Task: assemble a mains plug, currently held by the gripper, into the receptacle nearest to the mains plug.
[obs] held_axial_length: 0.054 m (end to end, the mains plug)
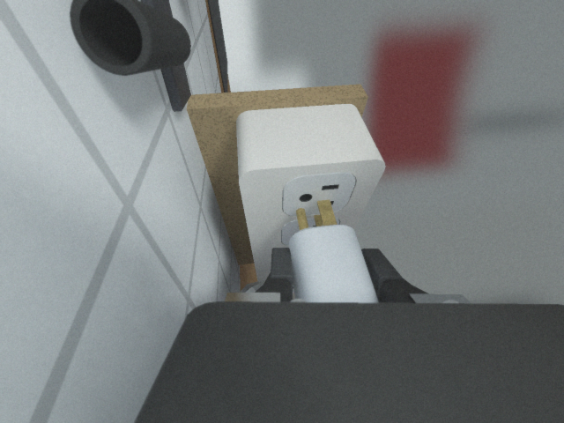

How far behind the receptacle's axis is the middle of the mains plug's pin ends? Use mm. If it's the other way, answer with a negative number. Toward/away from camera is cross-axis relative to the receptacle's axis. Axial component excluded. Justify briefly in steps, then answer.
Tip at (311, 208), receptacle at (317, 196)
Gap along the axis ≈ 0.6 mm
Pushed straight in, it lands at (311, 207)
Its miss has a component of 9.2 px away from the viewer
Scale that way ≈ 1.13 px/mm
Offset = 9.2 / 1.13 = 8.1 mm
Answer: 8.1
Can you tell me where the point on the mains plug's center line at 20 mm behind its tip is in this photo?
(319, 243)
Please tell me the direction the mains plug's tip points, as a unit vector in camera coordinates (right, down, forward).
[-0.12, -0.82, 0.55]
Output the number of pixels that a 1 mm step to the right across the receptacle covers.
2.1
